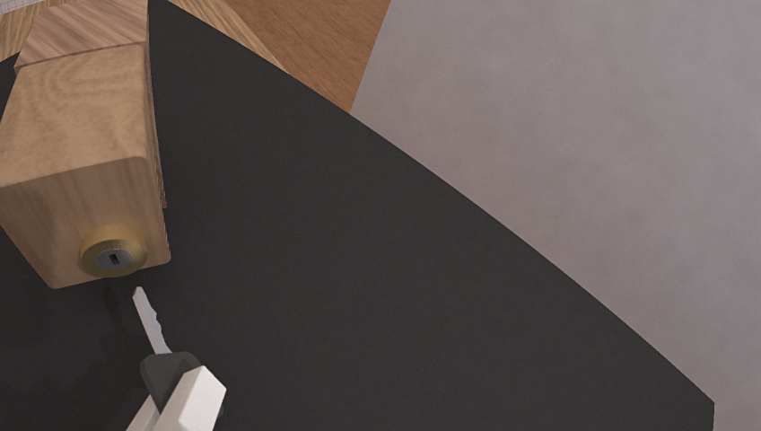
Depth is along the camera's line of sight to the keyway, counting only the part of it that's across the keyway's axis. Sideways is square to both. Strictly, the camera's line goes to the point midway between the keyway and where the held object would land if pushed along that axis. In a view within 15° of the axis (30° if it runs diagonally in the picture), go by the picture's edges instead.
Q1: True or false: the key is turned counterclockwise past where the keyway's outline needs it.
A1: True
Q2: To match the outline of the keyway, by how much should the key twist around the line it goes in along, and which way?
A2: Clockwise, 41°.
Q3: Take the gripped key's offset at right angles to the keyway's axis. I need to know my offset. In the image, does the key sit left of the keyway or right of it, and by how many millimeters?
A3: Right of it, 6.5 mm
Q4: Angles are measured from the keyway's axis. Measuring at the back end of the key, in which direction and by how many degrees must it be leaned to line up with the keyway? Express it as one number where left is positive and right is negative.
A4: +10°
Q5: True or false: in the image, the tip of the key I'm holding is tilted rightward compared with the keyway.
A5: False
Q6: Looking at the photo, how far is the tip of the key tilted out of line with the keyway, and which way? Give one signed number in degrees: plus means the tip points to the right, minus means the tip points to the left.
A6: -10°
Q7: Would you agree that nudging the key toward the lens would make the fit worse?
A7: No
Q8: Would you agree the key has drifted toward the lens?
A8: No
